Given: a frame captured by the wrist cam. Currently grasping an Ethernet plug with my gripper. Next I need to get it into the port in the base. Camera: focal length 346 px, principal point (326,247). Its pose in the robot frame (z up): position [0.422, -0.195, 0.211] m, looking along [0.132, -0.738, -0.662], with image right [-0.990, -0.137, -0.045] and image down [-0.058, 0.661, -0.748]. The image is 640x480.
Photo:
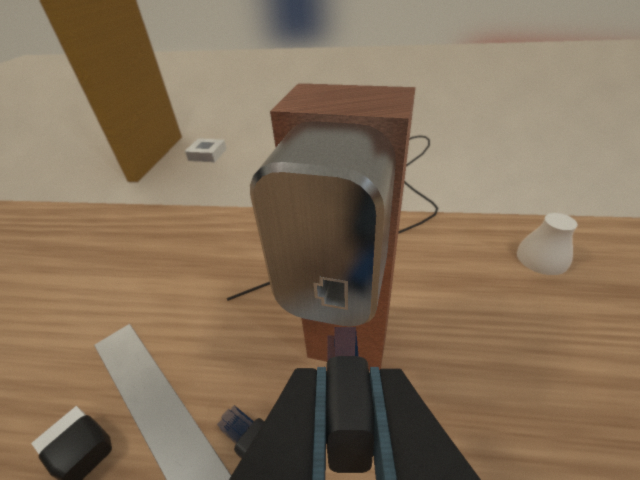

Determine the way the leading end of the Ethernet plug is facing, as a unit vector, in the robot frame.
[0.13, -0.96, -0.25]
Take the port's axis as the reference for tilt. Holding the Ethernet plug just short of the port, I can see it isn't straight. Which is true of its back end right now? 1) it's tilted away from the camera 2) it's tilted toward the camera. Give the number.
2
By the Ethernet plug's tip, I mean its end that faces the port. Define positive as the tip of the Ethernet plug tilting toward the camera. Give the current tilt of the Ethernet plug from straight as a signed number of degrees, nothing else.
-17
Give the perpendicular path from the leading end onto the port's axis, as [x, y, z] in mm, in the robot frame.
[6.0, -0.7, 8.4]
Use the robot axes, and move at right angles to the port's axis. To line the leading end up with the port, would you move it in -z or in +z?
+z
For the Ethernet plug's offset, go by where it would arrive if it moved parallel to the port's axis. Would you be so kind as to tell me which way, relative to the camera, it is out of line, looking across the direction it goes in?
Away from the camera
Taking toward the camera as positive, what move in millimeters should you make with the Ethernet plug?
7 mm
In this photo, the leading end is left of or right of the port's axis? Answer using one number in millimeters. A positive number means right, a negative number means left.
8
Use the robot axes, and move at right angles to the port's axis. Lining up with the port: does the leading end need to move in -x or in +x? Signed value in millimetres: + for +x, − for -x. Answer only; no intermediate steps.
6
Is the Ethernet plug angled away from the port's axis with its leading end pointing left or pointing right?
left
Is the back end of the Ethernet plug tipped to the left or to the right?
right
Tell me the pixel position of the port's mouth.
(334,293)
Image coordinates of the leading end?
(344,340)
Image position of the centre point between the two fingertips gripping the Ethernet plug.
(347,385)
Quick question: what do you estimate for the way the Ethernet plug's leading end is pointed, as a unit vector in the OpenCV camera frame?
[0.01, -0.45, 0.89]
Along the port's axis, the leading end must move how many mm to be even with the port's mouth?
11 mm
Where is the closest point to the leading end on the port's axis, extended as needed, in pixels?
(325,321)
